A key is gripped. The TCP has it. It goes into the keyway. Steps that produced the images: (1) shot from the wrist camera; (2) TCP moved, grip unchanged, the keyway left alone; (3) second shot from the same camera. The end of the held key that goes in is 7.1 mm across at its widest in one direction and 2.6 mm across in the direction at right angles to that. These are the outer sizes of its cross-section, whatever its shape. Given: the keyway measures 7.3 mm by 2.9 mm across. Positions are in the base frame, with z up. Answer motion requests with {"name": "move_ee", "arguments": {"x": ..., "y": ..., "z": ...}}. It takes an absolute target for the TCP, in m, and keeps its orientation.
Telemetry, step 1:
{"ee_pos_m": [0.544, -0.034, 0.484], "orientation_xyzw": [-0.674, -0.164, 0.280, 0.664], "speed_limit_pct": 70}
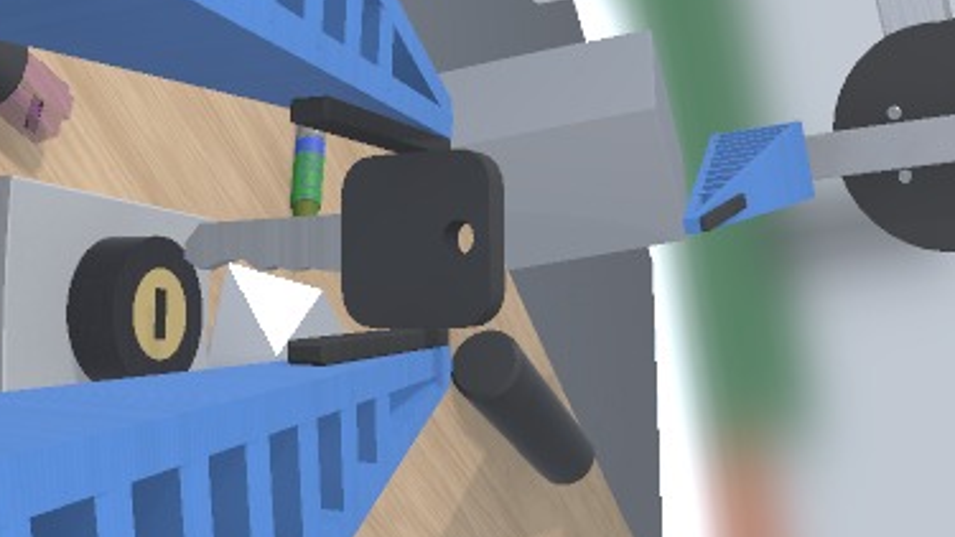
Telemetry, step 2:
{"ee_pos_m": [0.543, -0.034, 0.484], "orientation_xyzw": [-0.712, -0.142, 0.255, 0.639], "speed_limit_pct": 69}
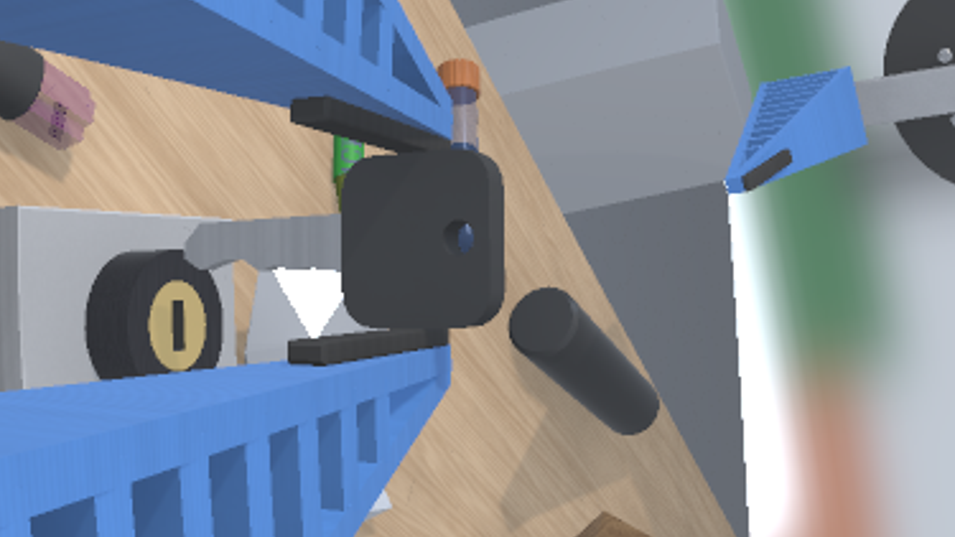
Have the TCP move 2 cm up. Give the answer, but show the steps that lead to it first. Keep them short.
Now at [0.543, -0.034, 0.484]
Move by [0.000, 0.000, 0.020]
x: 0.543 + 0.000 = 0.543
y: -0.034 + 0.000 = -0.034
z: 0.484 + 0.020 = 0.504
Answer: {"name": "move_ee", "arguments": {"x": 0.543, "y": -0.034, "z": 0.504}}

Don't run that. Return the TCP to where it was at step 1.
{"name": "move_ee", "arguments": {"x": 0.544, "y": -0.034, "z": 0.484}}
